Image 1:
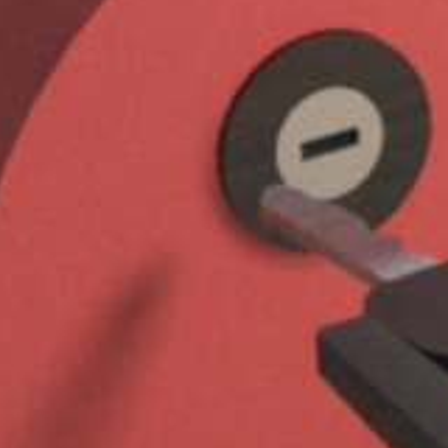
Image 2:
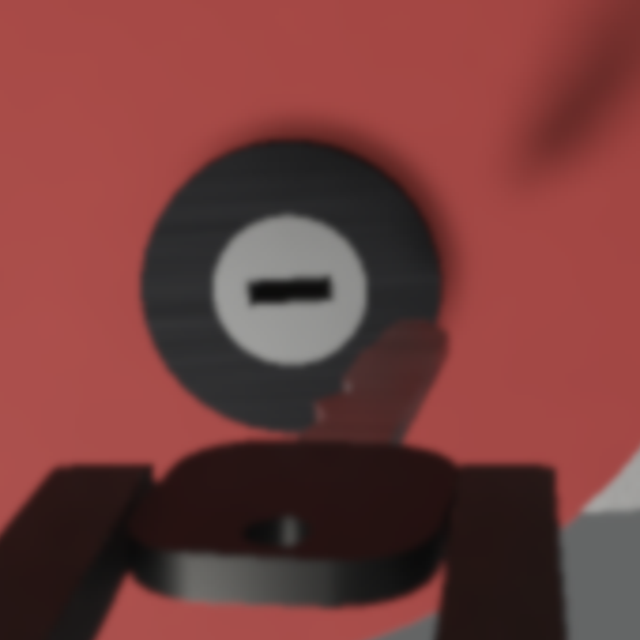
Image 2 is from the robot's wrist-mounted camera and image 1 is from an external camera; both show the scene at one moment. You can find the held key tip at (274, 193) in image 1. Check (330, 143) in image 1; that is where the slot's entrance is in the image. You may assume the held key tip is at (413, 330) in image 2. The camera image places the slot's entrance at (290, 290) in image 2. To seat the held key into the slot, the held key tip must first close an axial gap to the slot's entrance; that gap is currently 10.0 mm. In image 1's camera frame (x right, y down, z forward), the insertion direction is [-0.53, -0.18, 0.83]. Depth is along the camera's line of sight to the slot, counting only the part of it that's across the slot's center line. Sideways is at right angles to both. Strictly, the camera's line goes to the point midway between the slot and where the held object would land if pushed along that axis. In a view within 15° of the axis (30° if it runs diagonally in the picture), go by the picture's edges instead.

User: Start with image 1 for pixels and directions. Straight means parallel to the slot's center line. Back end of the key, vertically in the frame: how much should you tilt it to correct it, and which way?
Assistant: 4°, down

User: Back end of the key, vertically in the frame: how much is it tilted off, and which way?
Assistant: 4°, up

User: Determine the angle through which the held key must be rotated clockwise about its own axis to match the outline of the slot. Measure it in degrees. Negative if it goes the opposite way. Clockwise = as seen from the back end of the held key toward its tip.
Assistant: -3

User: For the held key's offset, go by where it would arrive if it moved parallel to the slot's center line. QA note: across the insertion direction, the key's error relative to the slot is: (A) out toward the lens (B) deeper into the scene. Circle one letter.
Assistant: A

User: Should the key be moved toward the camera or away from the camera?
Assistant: away from the camera

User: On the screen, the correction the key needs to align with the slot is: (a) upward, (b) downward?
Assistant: (a) upward

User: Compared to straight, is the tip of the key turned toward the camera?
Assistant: Yes

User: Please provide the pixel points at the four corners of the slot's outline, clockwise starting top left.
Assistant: (299, 143), (358, 125), (360, 144), (301, 162)

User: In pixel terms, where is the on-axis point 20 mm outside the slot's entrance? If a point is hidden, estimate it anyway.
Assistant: (412, 203)

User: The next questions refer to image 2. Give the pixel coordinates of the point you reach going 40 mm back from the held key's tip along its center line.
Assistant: (288, 535)

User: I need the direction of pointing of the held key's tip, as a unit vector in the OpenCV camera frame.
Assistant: [0.11, -0.16, 0.98]

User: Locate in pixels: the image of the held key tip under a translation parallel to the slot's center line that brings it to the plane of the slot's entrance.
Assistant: (422, 294)

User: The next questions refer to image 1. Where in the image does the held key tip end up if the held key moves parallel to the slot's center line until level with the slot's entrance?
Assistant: (236, 163)
